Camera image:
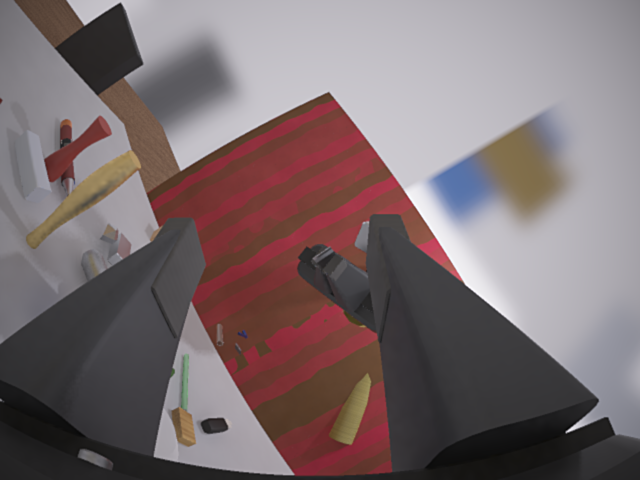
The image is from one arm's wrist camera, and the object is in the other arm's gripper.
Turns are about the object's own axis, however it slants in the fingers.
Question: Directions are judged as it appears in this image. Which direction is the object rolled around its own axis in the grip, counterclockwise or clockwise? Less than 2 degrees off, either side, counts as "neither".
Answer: Clockwise

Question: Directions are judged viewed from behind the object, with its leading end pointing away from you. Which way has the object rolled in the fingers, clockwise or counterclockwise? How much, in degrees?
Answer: 20 degrees counterclockwise

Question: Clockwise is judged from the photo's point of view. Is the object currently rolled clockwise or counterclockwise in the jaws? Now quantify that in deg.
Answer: 20 degrees clockwise

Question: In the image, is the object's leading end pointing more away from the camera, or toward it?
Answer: Toward
